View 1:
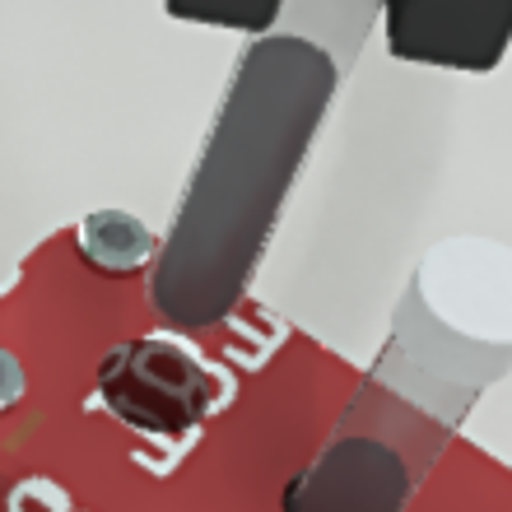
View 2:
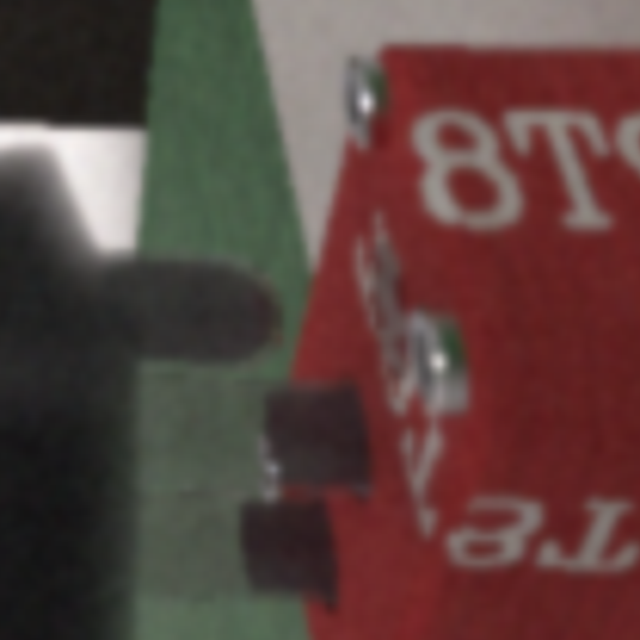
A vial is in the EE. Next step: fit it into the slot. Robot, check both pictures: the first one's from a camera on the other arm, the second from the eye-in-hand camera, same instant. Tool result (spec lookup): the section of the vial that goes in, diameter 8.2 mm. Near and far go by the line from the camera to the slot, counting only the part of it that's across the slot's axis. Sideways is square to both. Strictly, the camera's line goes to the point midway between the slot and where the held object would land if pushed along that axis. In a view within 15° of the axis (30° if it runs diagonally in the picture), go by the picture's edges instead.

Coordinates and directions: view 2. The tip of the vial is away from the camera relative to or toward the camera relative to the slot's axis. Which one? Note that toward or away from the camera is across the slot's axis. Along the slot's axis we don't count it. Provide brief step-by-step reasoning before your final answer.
View 2: tip at [282, 316], slot at [390, 308]
View 1: tip at [181, 316], slot at [154, 385]
Let g be the gap along the axis, d the offset away from view 2's camera, and s the offset downward in view 2
s ≈ 0.7 mm
In view 2 it looks 8.2 mm out along the axis: 0.97 g + 0.26 d = 8.2
In view 1 it looks -0.5 mm across the axis (right is positive): 0.74 d + 0.68 s = -0.5
Solving: g = 8.8 mm, d = -1.3 mm
Final answer: Toward
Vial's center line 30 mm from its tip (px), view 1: [279, 95]
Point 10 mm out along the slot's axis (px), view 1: [185, 321]
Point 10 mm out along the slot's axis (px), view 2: [262, 306]
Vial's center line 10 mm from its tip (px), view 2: [153, 309]
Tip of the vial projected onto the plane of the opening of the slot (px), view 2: [395, 318]
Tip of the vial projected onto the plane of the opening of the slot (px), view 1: [154, 372]
